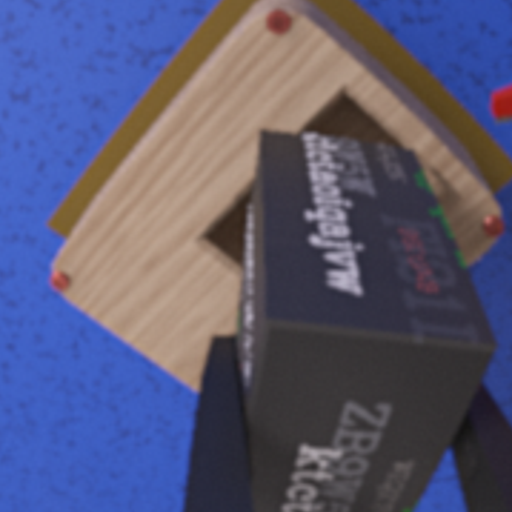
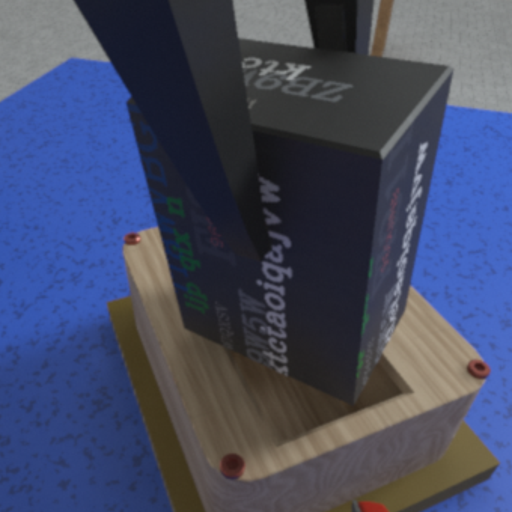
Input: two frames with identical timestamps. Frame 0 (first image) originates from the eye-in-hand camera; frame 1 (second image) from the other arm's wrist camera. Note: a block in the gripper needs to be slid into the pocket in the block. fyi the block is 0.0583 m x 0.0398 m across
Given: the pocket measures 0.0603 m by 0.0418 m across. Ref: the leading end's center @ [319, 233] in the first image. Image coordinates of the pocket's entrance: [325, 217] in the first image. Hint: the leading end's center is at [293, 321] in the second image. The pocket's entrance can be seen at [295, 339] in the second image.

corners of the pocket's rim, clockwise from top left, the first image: [345, 93], [453, 196], [306, 323], [202, 241]
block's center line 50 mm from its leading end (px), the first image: [336, 355]
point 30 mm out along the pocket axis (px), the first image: [328, 271]
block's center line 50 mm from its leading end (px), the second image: [290, 189]
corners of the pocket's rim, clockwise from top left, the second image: [203, 297], [307, 267], [405, 389], [279, 438]
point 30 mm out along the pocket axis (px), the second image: [304, 269]
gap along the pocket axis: 6 mm
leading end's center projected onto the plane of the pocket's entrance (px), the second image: [292, 334]
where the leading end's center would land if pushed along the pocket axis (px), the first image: [319, 223]

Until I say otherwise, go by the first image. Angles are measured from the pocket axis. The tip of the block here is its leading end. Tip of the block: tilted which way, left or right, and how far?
3.8° to the left

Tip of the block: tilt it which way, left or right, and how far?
3.8° to the right

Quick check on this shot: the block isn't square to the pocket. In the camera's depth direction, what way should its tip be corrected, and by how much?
Away from the camera, 4.7°

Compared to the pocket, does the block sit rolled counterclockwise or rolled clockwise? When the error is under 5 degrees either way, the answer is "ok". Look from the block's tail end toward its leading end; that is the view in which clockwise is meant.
counterclockwise

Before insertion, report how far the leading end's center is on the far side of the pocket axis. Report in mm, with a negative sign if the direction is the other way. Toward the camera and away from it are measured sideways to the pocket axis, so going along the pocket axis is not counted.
+2

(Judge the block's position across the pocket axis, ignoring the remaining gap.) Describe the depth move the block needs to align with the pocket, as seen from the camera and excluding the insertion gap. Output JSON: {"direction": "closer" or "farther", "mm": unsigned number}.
{"direction": "closer", "mm": 2}
